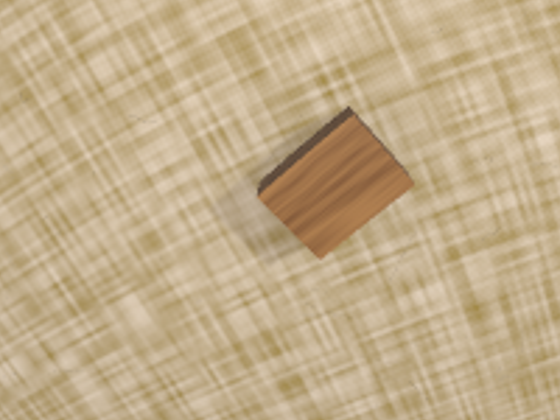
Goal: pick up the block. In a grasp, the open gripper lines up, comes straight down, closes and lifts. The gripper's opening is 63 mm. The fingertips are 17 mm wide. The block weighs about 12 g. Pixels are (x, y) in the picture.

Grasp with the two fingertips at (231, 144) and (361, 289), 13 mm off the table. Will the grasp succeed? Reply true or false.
true
